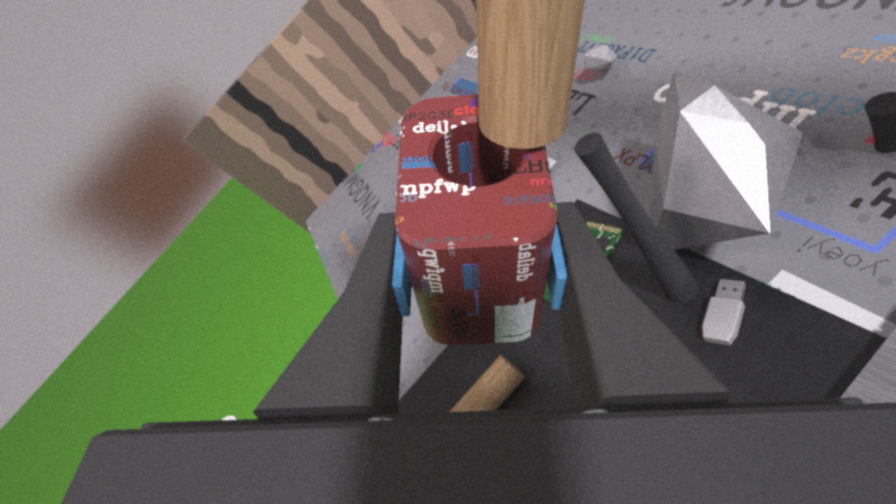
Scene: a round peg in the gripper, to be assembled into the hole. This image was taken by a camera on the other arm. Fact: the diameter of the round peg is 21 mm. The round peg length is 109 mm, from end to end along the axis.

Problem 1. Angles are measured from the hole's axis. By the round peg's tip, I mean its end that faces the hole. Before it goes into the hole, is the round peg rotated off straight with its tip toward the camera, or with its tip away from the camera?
It's rotated with its tip toward the camera.
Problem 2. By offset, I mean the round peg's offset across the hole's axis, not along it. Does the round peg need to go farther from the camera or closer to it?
Closer to the camera, by 7.6 mm.
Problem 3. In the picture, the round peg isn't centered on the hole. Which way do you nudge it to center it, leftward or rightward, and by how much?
Leftward, 10.6 mm
